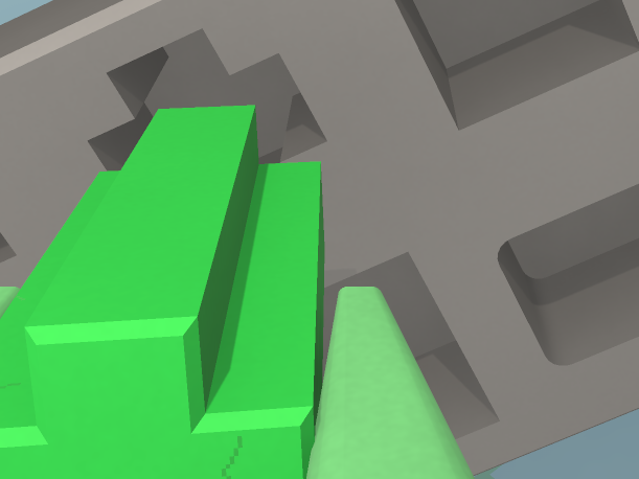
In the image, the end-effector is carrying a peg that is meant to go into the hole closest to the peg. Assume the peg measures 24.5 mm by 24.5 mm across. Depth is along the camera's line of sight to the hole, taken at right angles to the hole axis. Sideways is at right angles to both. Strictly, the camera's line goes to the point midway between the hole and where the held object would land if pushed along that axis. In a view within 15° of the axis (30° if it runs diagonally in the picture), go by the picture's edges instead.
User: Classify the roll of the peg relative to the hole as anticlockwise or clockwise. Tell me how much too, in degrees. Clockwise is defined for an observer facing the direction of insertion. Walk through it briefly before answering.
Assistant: Across its tip, its midline runs from (113, 212) to (315, 202)
Matched to the hole, that would run from (126, 250) to (304, 164)
So it's rolled about 24° clockwise
Final answer: 24 degrees clockwise

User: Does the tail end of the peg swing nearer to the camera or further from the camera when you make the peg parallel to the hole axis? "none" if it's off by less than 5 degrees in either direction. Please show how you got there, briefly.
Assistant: Tip at (215, 207)
30 mm back along its center line: (176, 334)
If it were straight, that would be at (166, 372)
The difference has a component of 37.0 px nearer to the camera
At about 9.71 px/mm, that's 37.0 / 9.71 = 3.8 mm
Its tail end leans asin(3.8 / 30) = 7° that way, so its tip points further from the camera
Final answer: further
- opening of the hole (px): (208, 140)
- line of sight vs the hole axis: 26 degrees
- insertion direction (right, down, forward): [-0.07, -0.36, 0.93]
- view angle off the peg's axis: 22 degrees
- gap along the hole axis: 16.5 mm
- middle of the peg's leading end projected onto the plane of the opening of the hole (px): (233, 147)
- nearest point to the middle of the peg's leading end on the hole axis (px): (186, 200)
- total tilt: 7 degrees
